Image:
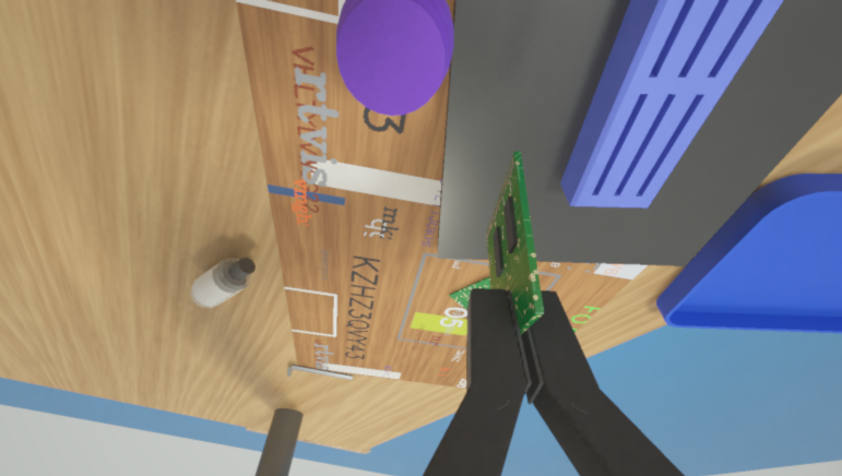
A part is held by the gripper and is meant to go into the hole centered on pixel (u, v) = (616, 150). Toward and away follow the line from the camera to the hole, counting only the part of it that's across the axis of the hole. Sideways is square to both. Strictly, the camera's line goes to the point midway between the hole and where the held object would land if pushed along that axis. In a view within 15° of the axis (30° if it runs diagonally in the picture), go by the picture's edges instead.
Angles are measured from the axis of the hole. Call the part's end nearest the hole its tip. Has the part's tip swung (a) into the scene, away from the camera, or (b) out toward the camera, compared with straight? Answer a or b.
b
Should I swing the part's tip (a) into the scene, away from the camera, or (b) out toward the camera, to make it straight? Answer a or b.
a
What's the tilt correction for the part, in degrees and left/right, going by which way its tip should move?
8° left
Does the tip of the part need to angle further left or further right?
Further left
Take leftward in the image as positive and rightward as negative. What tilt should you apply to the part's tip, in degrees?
8°
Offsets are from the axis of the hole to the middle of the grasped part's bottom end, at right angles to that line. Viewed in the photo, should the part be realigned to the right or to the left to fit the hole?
Right
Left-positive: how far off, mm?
36 mm
